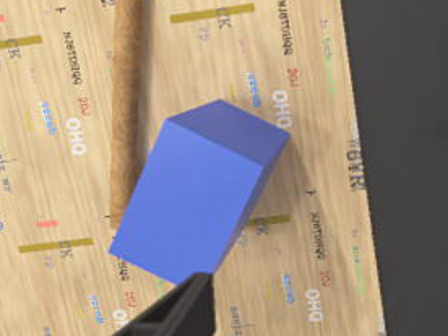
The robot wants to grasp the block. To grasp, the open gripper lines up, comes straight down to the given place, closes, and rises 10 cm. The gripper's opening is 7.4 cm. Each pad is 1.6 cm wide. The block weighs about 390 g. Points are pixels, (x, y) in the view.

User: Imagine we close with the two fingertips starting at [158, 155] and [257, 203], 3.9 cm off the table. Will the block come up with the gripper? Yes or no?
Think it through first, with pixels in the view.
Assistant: Way in: clear.
The fingers overlap it by 4.5 cm from their tips.
Width at the pads: 5.8 cm
Once gripped, the pads press on it head-on.
Weight: about 390 g
Center of mass: [211, 184], 0.2 cm horizontally from the middle of where it's gripped
The pads can hold that.
Answer: Yes
